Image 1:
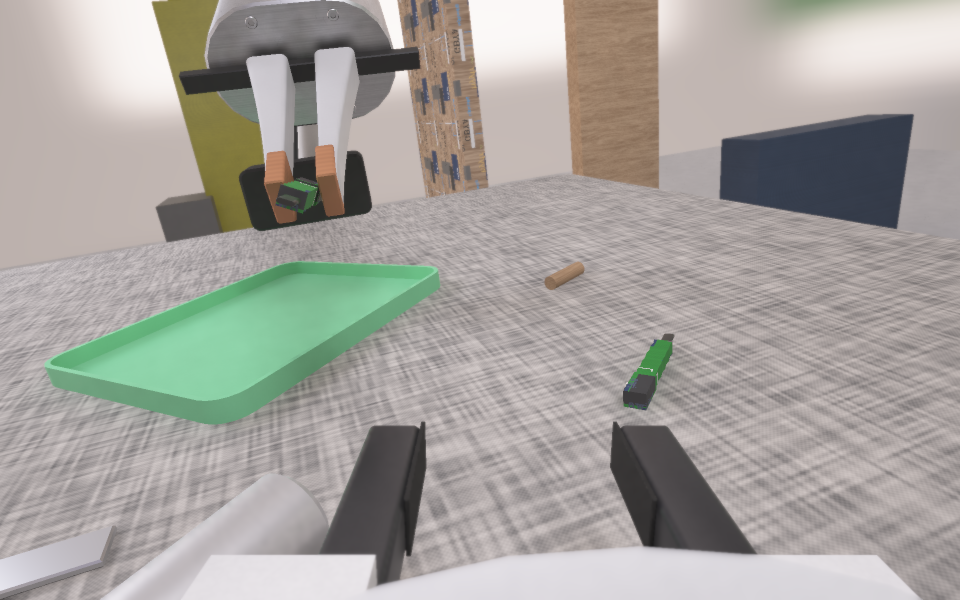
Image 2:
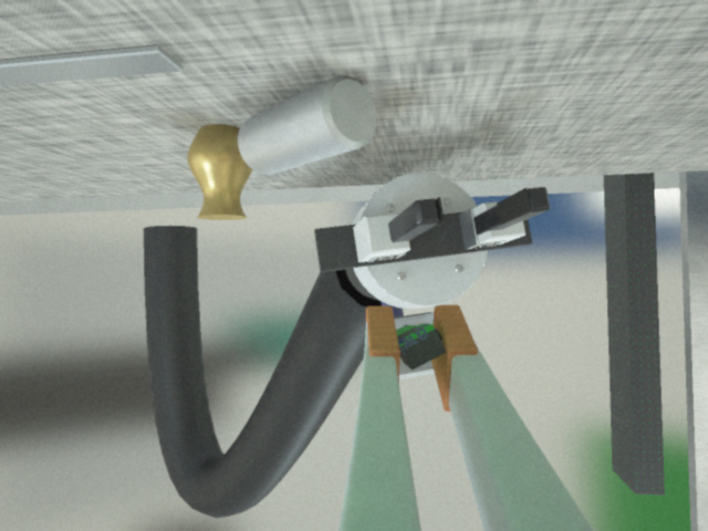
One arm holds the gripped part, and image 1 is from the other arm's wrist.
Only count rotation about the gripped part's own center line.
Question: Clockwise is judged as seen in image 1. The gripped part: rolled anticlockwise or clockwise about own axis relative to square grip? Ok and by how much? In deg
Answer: 26 deg clockwise
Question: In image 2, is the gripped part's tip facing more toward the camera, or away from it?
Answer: away
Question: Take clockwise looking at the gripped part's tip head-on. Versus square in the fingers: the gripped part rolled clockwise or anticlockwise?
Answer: clockwise
